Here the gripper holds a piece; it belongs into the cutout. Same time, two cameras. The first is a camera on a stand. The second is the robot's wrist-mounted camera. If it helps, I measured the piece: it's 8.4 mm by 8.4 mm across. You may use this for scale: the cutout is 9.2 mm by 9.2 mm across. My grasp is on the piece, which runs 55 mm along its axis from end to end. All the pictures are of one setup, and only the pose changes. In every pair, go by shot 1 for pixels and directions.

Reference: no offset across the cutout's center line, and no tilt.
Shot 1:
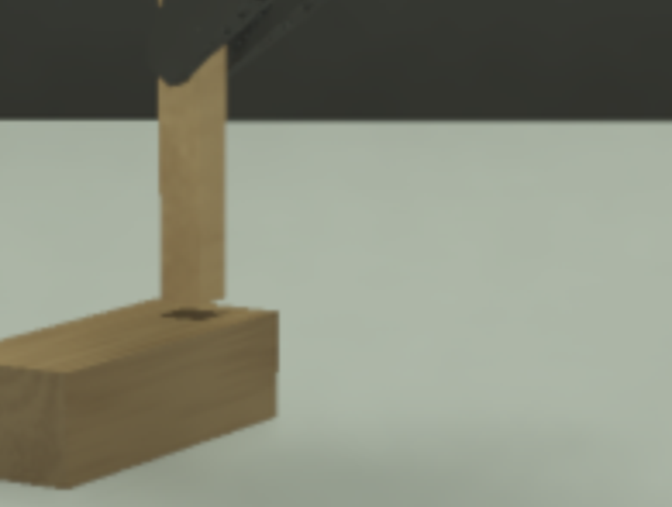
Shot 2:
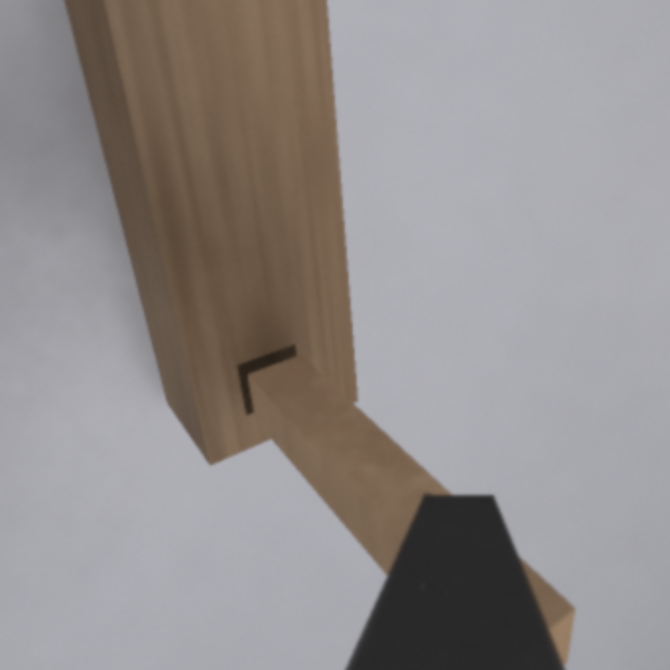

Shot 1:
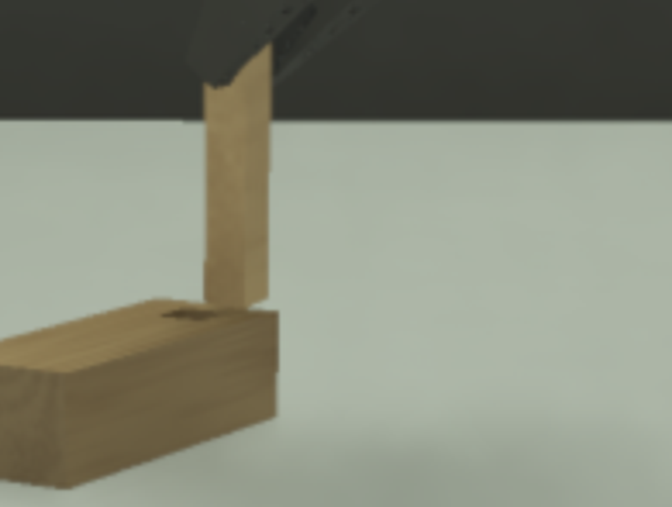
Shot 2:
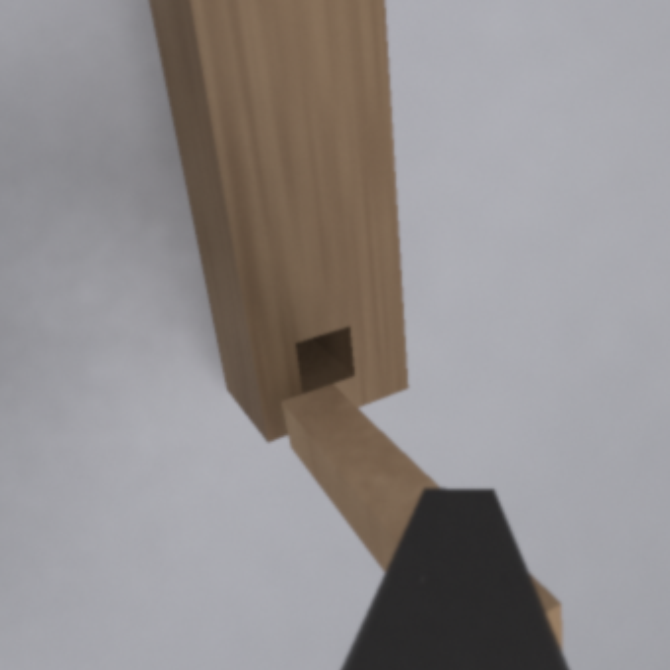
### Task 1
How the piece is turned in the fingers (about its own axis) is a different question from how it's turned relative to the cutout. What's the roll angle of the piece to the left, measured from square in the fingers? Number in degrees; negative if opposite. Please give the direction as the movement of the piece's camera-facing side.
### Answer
0

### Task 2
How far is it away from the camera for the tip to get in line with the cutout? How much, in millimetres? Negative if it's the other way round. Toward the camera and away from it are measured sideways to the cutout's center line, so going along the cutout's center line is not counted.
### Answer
-4.3

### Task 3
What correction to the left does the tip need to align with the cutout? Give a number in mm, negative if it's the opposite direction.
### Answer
7.8

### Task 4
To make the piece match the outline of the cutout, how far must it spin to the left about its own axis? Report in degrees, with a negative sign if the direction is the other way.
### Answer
1

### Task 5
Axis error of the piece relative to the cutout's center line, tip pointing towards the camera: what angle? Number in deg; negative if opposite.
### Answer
-6

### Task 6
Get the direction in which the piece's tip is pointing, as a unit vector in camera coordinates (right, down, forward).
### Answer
[-0.04, 0.96, 0.28]

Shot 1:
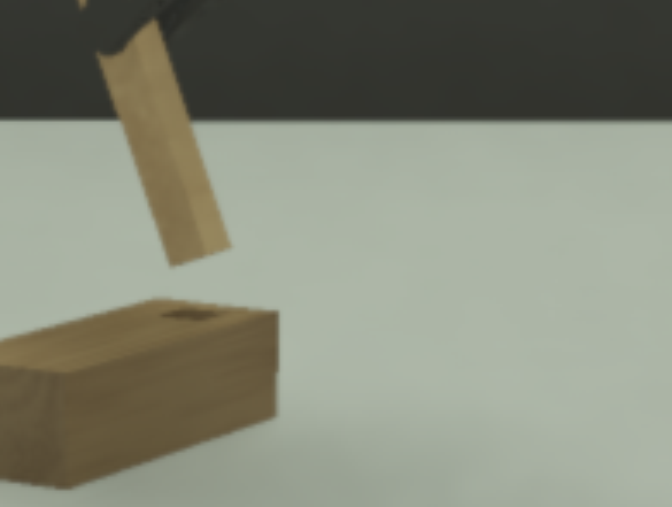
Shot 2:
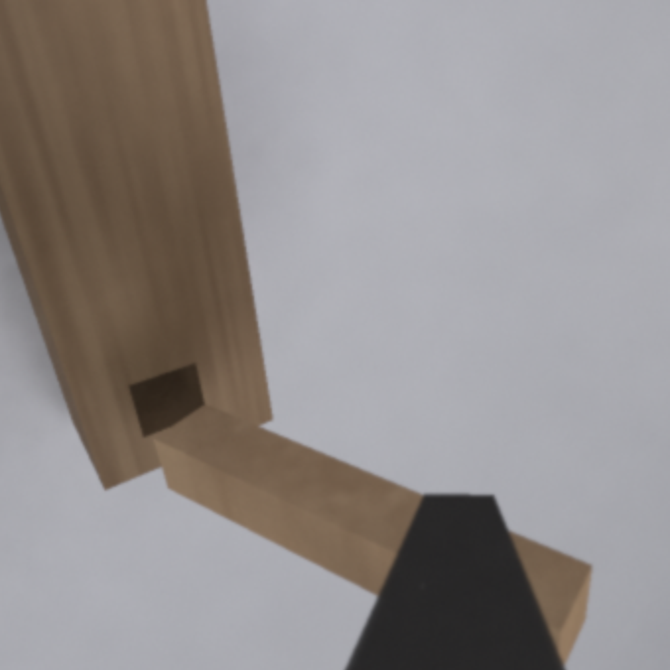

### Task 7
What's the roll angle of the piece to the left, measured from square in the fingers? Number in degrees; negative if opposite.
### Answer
0

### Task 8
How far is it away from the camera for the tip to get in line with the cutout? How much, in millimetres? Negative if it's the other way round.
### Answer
-0.1

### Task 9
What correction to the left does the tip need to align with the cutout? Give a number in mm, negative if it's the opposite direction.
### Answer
1.6

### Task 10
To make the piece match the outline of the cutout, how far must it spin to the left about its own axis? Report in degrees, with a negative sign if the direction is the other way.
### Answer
0

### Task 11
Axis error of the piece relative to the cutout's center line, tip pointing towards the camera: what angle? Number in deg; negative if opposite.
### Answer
11

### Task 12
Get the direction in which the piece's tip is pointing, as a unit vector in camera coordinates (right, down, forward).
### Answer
[0.32, 0.95, 0.04]

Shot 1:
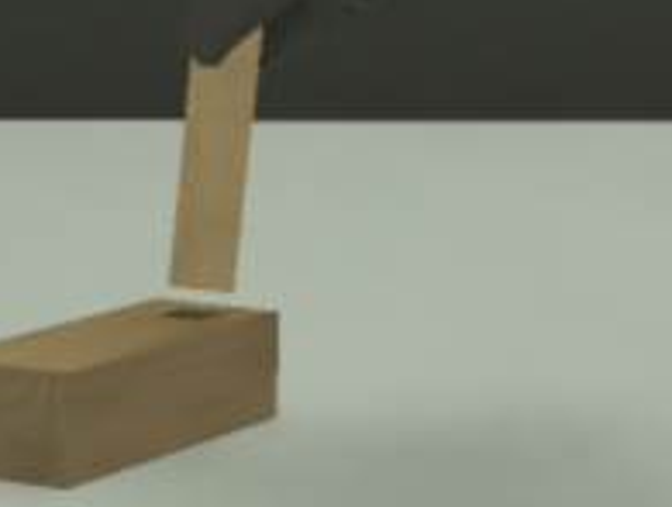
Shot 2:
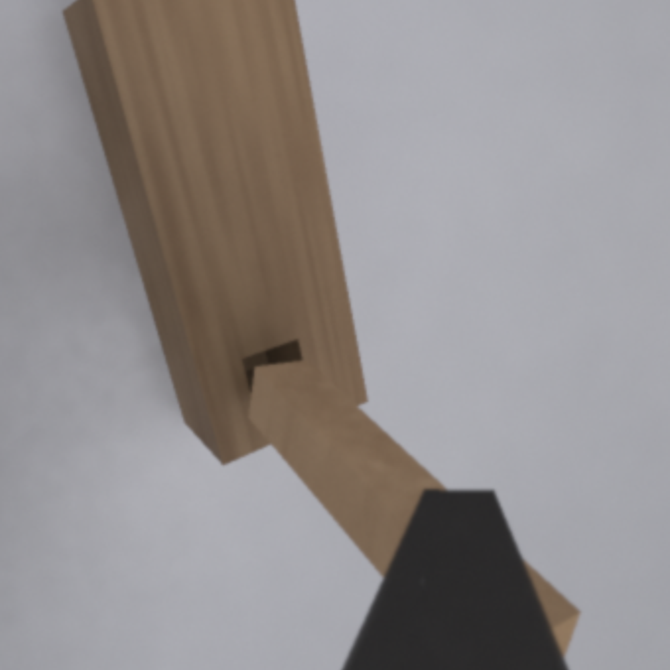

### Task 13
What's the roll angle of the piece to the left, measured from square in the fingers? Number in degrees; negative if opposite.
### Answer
15

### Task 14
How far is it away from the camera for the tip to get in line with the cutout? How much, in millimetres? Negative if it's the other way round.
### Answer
0.9

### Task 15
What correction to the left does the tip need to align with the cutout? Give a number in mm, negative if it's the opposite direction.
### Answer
1.5

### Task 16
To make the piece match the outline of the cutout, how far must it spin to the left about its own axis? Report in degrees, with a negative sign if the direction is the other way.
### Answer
-15

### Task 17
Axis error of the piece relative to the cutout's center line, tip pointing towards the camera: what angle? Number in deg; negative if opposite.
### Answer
10

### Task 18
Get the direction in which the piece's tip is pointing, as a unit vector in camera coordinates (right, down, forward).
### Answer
[-0.11, 0.99, 0.01]

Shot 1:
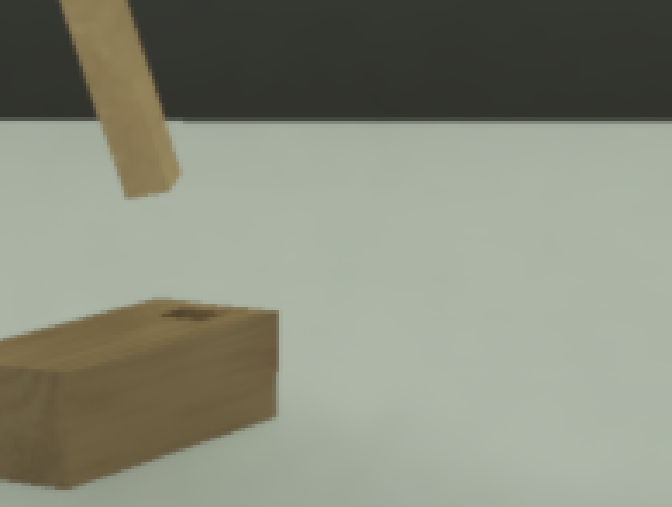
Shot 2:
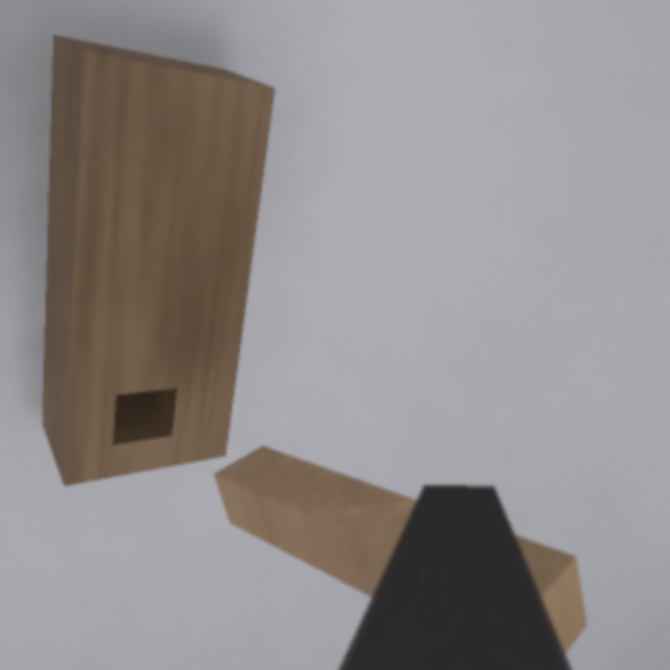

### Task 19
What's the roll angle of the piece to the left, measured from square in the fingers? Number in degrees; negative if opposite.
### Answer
2

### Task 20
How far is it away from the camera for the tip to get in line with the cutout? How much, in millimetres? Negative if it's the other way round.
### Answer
-4.5

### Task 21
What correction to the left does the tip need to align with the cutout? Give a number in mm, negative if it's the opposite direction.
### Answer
-6.7

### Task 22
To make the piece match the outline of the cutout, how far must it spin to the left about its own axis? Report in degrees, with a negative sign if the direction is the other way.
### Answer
16

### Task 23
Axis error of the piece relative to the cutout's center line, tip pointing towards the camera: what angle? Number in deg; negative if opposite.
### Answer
-12

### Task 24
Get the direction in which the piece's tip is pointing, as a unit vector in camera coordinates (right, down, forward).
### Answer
[0.25, 0.88, 0.40]

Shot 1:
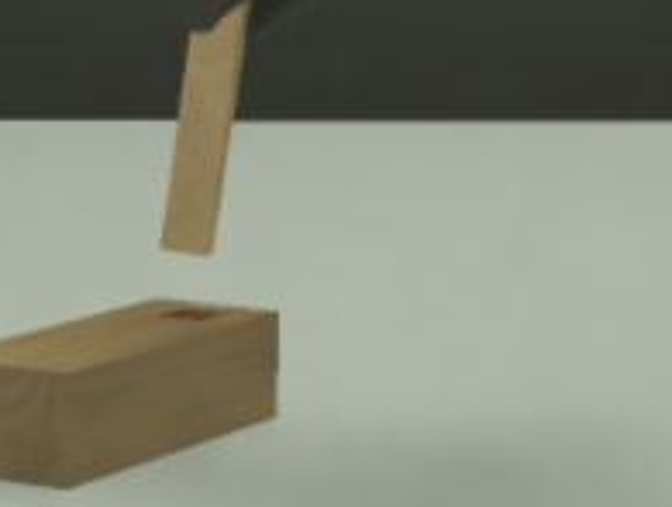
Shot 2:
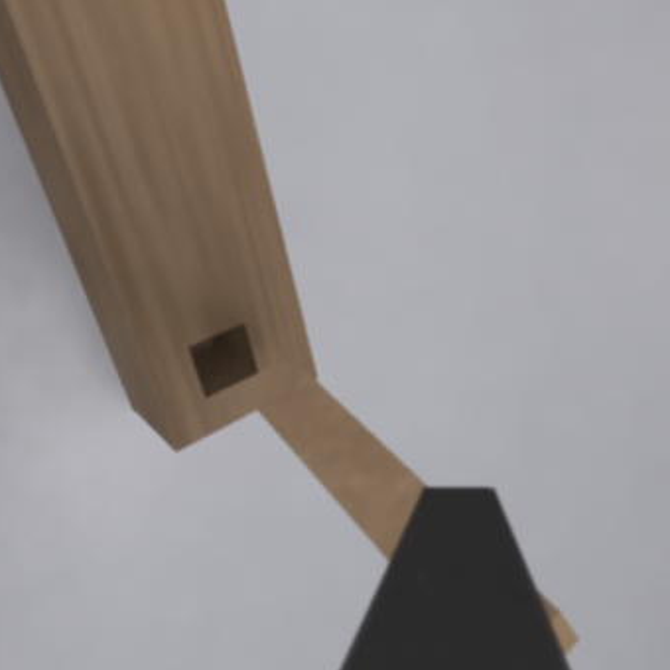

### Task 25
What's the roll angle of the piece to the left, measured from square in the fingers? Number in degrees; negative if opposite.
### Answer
-26

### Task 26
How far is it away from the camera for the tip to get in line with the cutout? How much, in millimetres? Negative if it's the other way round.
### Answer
-3.3

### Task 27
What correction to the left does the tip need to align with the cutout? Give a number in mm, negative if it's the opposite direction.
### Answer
-1.0

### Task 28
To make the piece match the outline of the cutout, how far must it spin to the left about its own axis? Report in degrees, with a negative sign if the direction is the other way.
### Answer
23

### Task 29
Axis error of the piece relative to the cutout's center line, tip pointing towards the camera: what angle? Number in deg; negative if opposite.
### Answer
3

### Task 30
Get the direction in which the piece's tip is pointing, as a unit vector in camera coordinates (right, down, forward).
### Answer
[-0.16, 0.98, 0.12]
